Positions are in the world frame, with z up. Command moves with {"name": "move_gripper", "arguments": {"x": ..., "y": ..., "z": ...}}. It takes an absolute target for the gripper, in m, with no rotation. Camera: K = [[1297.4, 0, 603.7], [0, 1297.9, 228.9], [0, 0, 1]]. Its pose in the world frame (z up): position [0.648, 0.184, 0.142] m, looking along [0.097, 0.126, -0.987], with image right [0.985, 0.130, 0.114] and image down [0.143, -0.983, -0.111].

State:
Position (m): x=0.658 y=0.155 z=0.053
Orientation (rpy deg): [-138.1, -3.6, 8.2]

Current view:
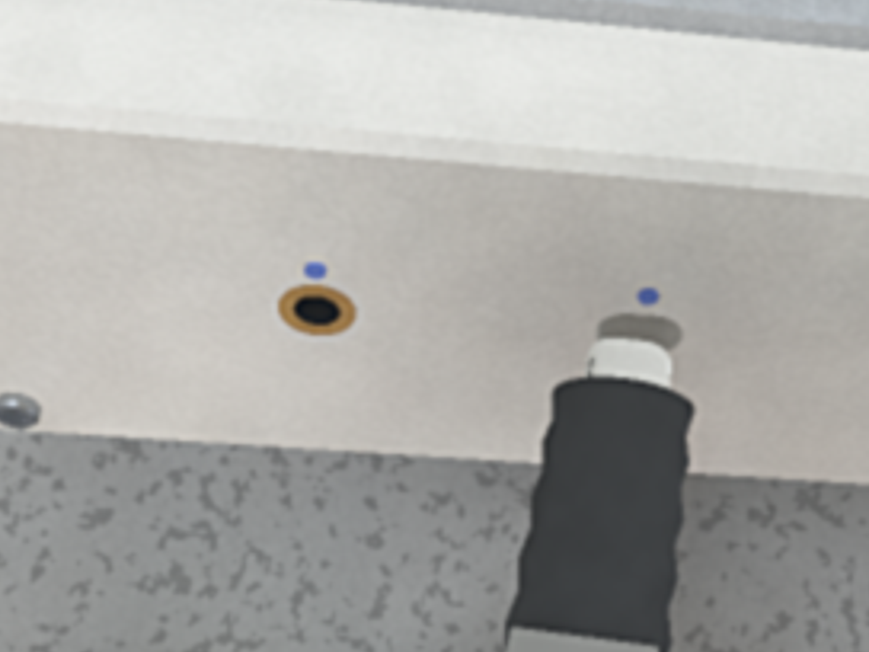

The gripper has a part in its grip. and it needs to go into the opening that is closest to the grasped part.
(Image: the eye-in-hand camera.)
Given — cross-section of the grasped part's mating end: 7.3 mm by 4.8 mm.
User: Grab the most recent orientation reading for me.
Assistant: [-138.1, -3.6, 8.2]

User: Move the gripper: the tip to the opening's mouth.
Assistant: {"name": "move_gripper", "arguments": {"x": 0.660, "y": 0.158, "z": 0.043}}
